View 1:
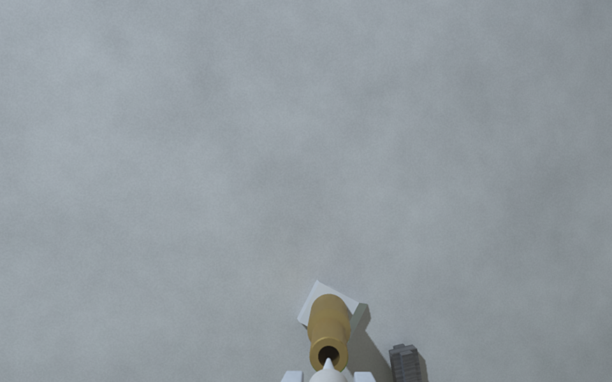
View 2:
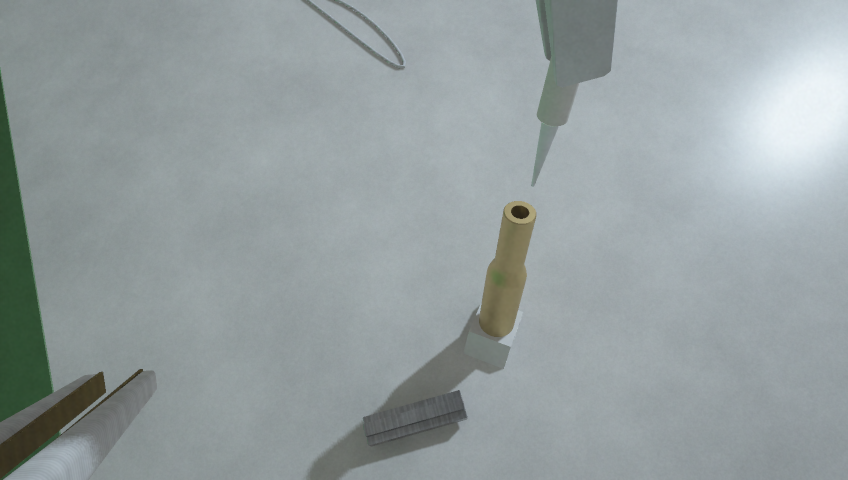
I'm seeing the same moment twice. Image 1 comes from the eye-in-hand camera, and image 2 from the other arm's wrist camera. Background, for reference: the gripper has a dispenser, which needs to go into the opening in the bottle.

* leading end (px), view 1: [328, 360]
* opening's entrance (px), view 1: [328, 356]
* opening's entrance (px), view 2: [520, 212]
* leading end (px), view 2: [532, 185]
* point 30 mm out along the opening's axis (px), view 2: [533, 149]
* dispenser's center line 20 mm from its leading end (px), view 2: [545, 141]
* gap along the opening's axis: 13 mm
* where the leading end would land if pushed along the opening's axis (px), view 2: [526, 211]
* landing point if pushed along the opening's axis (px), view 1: [328, 348]

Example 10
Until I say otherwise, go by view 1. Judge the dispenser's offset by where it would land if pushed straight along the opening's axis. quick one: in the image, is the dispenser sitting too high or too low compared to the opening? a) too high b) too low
a

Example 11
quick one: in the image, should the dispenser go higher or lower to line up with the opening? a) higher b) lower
b

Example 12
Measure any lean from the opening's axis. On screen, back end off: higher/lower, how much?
Higher, 2°

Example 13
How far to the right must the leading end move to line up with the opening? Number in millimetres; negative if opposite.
0

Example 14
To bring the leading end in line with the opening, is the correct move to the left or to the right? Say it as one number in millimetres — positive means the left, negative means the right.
0

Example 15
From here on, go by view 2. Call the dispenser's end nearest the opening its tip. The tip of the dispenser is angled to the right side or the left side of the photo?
It is angled to the left side.
